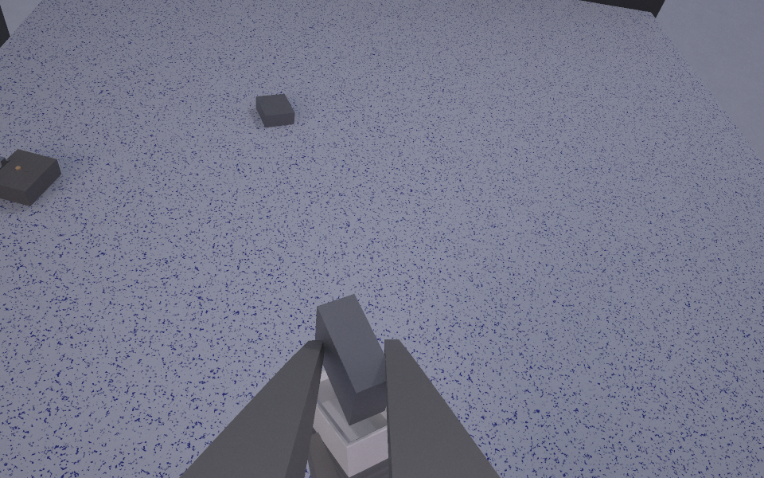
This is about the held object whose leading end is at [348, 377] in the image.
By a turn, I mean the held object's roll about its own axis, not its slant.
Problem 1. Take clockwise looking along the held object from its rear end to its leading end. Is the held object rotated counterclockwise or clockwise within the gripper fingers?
counterclockwise
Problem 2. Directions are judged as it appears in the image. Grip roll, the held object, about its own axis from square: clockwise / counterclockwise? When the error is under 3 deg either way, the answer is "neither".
counterclockwise
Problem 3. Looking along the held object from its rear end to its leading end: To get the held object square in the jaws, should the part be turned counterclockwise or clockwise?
clockwise
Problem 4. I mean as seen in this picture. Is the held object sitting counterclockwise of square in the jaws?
yes
